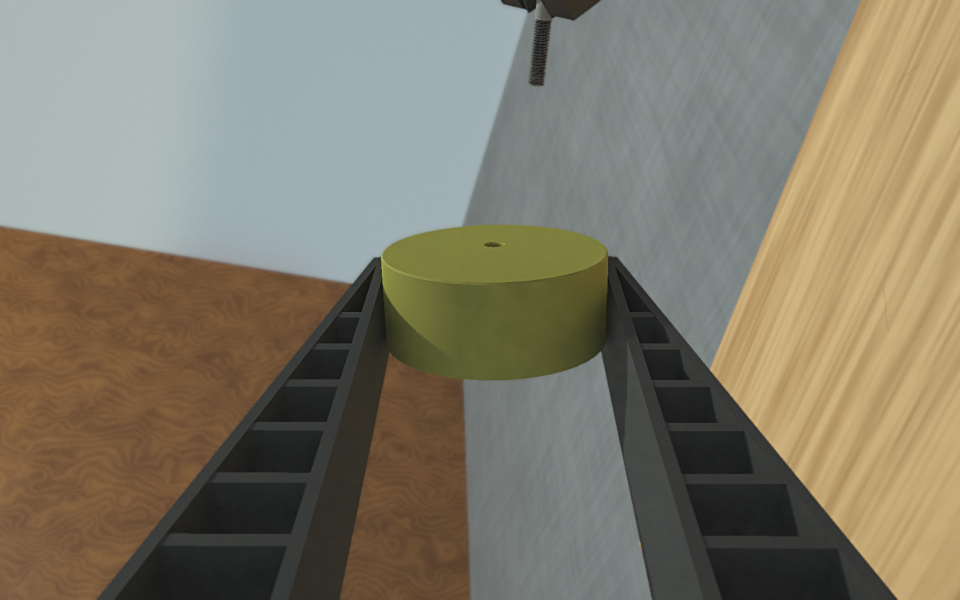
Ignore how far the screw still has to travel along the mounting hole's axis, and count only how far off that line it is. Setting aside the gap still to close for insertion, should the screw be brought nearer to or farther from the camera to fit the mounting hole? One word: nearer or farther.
nearer
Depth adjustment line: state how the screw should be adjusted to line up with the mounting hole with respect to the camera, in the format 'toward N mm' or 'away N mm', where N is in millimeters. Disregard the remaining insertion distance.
toward 2.7 mm
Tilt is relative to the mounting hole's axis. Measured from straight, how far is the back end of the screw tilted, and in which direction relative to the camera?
7°, toward the camera
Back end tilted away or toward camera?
toward
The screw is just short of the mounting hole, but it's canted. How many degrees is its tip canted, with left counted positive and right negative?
+7°
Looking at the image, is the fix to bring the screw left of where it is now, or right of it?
The fix is to bring it left.
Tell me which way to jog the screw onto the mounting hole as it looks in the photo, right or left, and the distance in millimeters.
Left, 7.4 millimeters
